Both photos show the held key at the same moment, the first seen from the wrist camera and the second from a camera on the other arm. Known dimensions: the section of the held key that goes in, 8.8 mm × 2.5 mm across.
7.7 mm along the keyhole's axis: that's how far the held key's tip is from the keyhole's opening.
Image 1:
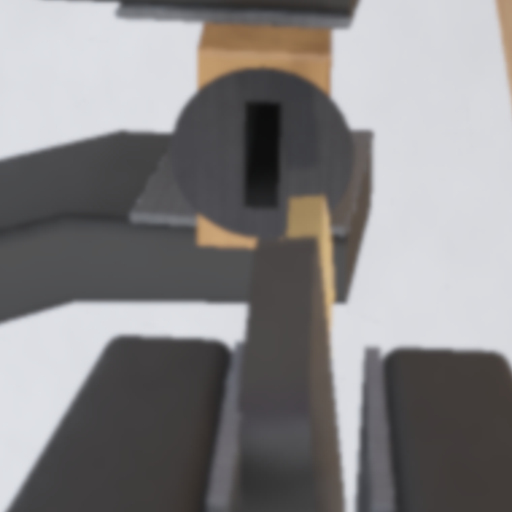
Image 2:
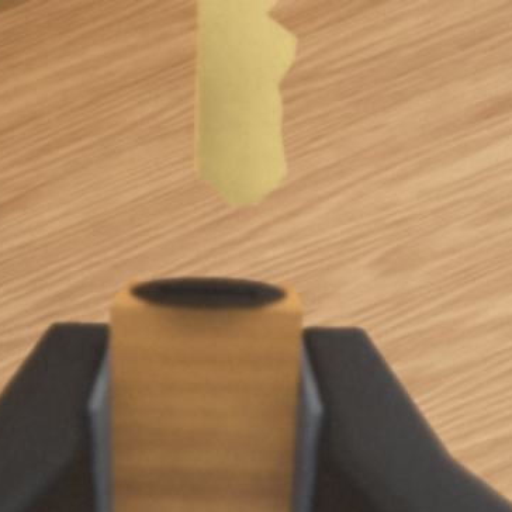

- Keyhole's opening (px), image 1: (262, 155)
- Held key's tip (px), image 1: (313, 232)
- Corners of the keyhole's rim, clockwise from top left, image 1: (244, 100), (281, 101), (278, 209), (243, 207)
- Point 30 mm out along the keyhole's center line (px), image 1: (239, 348)
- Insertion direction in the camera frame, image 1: [0.02, -0.56, 0.83]
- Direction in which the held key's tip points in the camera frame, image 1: [0.02, -0.56, 0.83]
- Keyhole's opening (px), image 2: (208, 292)
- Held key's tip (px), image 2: (241, 203)
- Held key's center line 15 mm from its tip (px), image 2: (247, 32)
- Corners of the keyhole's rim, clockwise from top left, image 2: (160, 287), (257, 290), (258, 296), (157, 293)
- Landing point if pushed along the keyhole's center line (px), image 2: (238, 284)
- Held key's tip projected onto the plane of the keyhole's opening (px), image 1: (315, 190)

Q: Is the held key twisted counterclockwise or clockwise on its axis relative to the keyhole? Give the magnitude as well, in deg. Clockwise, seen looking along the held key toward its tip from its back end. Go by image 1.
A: Counterclockwise, 8 deg

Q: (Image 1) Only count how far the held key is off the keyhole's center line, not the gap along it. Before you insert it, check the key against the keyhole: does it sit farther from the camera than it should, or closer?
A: Farther

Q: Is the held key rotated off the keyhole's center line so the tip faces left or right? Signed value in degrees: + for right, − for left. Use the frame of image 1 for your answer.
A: 0

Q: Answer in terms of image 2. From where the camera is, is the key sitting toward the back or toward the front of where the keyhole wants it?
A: back

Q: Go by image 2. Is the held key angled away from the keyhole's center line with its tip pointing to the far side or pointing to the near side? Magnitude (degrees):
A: 0 deg
